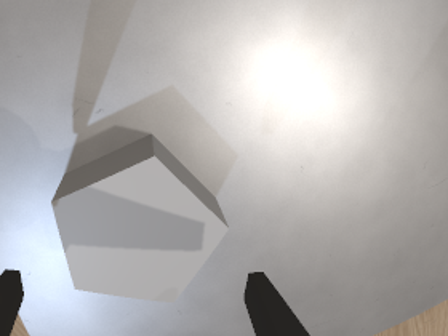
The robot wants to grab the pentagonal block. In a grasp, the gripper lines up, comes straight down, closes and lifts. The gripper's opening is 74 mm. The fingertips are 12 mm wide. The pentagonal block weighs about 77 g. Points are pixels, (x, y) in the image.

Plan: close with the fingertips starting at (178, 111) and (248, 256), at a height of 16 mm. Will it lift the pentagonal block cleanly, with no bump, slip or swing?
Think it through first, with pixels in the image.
Way in: clear.
The fingers overlap it by 11 mm from their tips.
They meet a corner or a slope.
That's too steep for friction to hold.
Answer: No
